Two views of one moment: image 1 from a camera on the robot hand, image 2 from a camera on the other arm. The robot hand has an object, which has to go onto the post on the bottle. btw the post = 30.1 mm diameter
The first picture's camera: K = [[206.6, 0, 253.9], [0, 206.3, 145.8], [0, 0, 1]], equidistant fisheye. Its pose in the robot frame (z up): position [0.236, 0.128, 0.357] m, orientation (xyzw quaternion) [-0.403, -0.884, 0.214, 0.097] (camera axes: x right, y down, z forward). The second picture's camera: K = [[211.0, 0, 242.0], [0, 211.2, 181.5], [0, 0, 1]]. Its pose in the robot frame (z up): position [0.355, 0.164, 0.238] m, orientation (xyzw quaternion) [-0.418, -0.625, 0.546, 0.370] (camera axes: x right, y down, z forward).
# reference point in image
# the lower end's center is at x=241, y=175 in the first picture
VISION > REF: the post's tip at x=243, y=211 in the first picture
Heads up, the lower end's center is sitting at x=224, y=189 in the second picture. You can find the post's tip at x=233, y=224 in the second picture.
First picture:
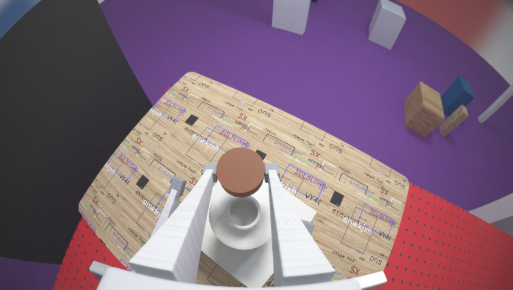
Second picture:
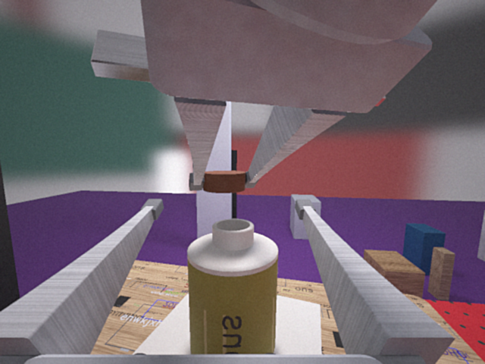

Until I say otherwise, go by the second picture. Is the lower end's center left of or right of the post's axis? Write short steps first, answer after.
Lower end at x=224, y=189, post at x=233, y=224
Gap along the axis ≈ 21.9 mm
Pushed straight on, it lands at x=224, y=215
Its miss has a component of 8.6 px left
Scale that way ≈ 1.3 px/mm
Offset = 8.6 / 1.3 = 6.6 mm
=> left
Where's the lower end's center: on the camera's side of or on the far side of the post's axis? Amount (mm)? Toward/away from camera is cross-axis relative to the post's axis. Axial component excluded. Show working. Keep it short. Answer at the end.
Lower end at x=224, y=189, post at x=233, y=224
Gap along the axis ≈ 21.9 mm
Pushed straight on, it lands at x=224, y=215
Its miss has a component of 9.1 px away from the camera
Scale that way ≈ 0.4 px/mm
Offset = 9.1 / 0.4 = 22.7 mm
=> far side, 22.7 mm
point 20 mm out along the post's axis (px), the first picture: x=241, y=207
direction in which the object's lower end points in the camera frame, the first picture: [0.00, 0.46, 0.89]
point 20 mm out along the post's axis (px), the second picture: x=233, y=197
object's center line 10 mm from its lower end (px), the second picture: x=224, y=177
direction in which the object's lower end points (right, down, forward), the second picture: [-0.01, 0.99, 0.13]
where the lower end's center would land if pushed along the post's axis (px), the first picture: x=242, y=183
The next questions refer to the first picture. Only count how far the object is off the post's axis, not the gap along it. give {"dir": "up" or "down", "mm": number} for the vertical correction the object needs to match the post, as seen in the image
{"dir": "down", "mm": 23.8}
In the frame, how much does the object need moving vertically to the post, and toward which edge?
23.8 mm, toward the bottom edge
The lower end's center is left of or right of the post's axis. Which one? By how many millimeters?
left, 0.5 mm
